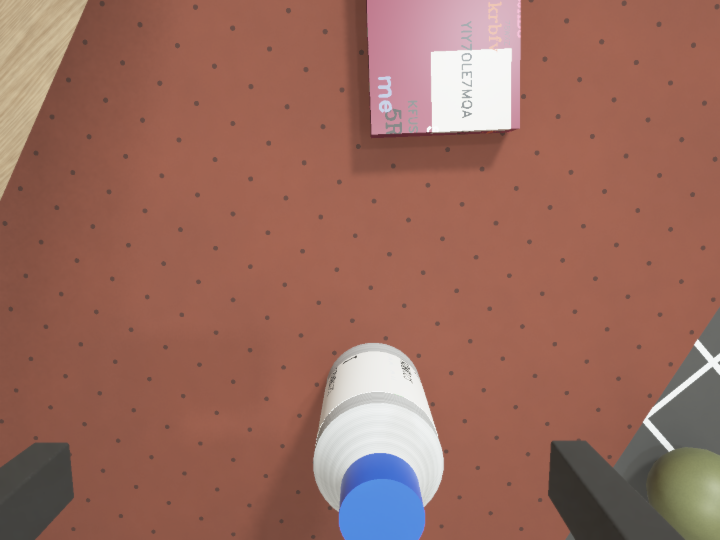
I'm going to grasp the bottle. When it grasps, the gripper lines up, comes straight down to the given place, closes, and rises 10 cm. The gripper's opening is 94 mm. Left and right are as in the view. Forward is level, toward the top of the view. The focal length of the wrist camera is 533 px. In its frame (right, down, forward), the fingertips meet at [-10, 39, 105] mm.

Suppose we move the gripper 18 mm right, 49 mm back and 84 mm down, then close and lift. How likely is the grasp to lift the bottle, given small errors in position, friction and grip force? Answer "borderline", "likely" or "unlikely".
likely

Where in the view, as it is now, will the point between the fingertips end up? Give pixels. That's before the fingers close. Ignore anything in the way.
[381, 473]

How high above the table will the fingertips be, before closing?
89 mm

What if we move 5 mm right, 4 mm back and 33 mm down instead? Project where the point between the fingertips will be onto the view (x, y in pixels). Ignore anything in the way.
[341, 417]

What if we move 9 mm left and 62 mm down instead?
[299, 365]

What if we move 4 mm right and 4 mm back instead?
[330, 490]

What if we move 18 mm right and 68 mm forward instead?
[403, 115]
